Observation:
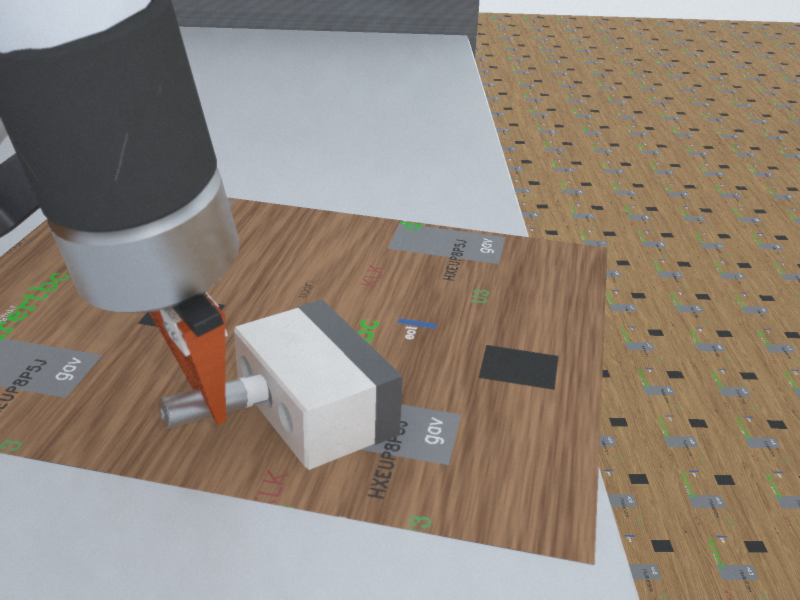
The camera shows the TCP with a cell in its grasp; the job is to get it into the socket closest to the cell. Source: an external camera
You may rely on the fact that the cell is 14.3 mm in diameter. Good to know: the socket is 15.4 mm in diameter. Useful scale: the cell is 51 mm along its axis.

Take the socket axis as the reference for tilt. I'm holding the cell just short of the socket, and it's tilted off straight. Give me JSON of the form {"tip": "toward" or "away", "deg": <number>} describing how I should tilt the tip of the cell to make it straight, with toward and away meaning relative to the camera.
{"tip": "toward", "deg": 5}

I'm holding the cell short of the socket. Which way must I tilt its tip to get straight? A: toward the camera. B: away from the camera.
A

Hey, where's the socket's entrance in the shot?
[265, 393]

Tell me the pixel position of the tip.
[262, 388]

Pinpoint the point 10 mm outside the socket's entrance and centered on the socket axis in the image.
[246, 399]

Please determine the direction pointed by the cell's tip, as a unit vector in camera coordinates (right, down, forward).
[0.81, -0.18, 0.55]

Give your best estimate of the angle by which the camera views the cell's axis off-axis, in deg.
66

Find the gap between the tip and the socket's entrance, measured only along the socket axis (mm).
1.4

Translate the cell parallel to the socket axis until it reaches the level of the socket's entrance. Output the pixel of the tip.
[264, 387]
